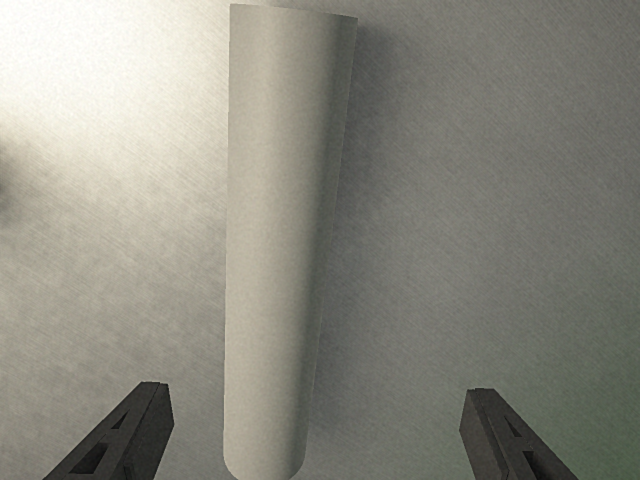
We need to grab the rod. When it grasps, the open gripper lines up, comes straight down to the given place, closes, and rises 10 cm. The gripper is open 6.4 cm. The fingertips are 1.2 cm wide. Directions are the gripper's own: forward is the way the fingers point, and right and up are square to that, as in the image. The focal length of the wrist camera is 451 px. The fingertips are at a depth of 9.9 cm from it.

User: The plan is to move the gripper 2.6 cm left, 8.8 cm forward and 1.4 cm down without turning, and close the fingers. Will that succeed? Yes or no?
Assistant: Yes

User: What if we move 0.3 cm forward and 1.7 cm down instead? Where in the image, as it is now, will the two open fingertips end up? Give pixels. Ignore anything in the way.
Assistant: [184, 445] and [448, 451]

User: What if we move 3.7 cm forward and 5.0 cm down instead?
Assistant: [222, 432] and [410, 436]

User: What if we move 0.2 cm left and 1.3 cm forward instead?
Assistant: [179, 365] and [440, 370]

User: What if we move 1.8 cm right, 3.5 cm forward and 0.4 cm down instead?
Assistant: [271, 326] and [488, 330]

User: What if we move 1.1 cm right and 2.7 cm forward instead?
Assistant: [242, 330] and [474, 334]

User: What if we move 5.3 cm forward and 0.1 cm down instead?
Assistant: [221, 283] and [416, 287]

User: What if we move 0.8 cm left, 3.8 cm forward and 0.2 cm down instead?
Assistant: [184, 312] and [397, 316]
